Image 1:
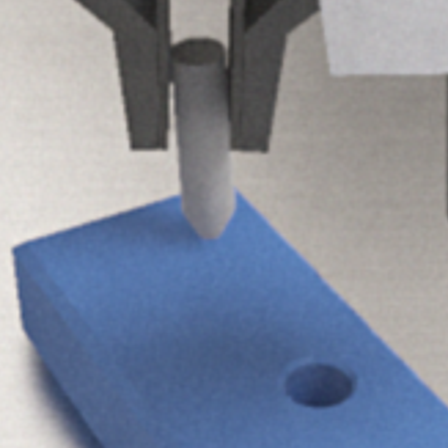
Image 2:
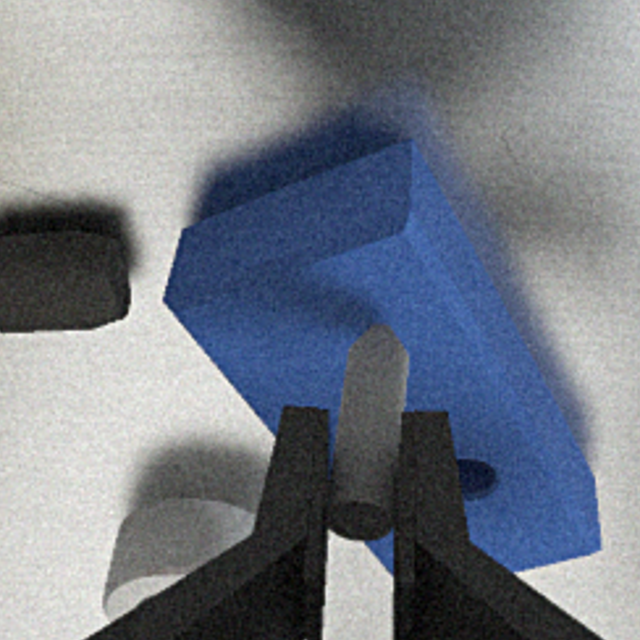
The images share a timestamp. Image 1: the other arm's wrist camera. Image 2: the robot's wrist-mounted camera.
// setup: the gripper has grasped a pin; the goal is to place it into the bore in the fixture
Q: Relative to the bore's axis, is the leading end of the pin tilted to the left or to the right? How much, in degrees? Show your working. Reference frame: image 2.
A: Leading end at (381, 332)
30 mm back along its center line: (361, 501)
If it were straight, that would be at (371, 501)
The difference has a component of 10.1 px to the left
At about 8.09 px/mm, that's 10.1 / 8.09 = 1.2 mm
Its back end leans asin(1.2 / 30) = 2° that way, so its leading end points to the right
=> right, 2 deg

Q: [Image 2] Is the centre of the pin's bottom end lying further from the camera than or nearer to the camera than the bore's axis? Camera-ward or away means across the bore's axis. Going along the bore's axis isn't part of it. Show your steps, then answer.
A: Image 2: leading end at (381, 332), bore at (466, 480)
Image 1: leading end at (210, 233), bore at (318, 381)
Let g be the gap along the axis, d the offset away from image 2's camera, and s the offset to the right in image 2
s ≈ -13.5 mm
In image 2 it looks -21.2 mm out along the axis: 0.79 g + 0.62 d + 0.03 s = -21.2
In image 1 it looks 23.1 mm out along the axis: 0.75 g - 0.66 d + 0.09 s = 23.1
Solving: g = 1.4 mm, d = -35.3 mm
=> nearer
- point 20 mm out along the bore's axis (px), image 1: (323, 271)
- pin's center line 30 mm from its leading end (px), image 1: (198, 69)
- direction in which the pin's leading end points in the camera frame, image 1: [0.01, 0.76, 0.65]
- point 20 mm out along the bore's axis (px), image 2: (467, 581)
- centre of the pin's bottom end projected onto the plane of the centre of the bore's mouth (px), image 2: (381, 325)
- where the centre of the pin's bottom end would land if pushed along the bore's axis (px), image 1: (210, 240)

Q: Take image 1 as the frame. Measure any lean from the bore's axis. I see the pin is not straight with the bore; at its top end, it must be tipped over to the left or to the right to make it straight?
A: It must be tipped to the right.

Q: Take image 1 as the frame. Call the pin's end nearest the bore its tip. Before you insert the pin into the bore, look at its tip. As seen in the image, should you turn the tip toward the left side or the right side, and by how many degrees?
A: The left side, 2 degrees
